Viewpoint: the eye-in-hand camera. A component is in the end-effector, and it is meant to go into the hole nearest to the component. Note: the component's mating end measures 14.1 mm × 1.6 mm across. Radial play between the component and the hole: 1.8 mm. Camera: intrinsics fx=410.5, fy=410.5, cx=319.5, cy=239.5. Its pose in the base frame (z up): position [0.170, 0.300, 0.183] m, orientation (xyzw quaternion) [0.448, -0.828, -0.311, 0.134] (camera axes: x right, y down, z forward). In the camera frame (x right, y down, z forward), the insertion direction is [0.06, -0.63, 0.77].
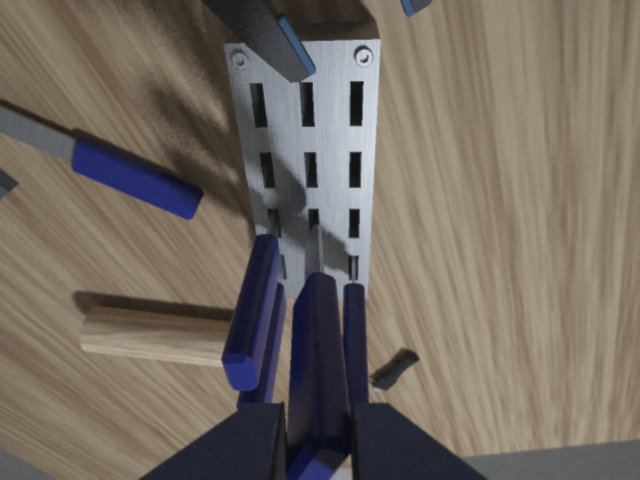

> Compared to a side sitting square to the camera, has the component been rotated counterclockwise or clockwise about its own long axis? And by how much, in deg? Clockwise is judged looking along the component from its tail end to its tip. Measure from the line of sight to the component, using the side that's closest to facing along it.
clockwise, 25°
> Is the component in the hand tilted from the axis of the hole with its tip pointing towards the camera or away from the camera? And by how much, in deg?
away, 10°
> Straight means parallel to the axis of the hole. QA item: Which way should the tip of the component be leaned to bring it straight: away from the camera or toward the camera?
The tip should be leaned 10° toward the camera.
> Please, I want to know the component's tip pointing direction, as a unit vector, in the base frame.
[-0.09, 0.16, -0.98]
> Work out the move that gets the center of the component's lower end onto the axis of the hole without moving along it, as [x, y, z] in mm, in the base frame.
[-3.7, 2.6, 0.0]
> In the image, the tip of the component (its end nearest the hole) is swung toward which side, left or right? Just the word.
left
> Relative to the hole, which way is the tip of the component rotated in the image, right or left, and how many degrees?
Left, 4 degrees
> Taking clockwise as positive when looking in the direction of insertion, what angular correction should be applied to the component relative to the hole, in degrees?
-27°
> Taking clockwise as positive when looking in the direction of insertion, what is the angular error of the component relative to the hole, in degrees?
27°
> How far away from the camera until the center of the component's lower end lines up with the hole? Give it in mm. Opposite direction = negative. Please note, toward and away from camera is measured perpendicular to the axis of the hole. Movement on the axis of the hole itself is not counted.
+4.5
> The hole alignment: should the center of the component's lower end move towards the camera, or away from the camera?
away
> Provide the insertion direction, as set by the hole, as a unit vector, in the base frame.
[0.00, 0.00, -1.00]
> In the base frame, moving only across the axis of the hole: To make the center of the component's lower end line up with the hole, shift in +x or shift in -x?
-x
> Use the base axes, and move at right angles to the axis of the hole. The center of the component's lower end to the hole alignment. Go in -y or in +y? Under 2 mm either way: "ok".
+y
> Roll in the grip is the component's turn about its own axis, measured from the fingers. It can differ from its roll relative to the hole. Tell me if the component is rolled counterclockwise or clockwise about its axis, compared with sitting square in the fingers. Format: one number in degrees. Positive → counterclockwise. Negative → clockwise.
-26
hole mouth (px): [314, 223]
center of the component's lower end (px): [312, 229]
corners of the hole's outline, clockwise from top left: [307, 208], [318, 208], [320, 238], [309, 238]
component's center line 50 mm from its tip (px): [314, 299]
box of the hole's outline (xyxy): [307, 208, 320, 238]
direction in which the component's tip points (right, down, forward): [-0.03, -0.50, 0.87]
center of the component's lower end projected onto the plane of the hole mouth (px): [314, 215]
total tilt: 11°
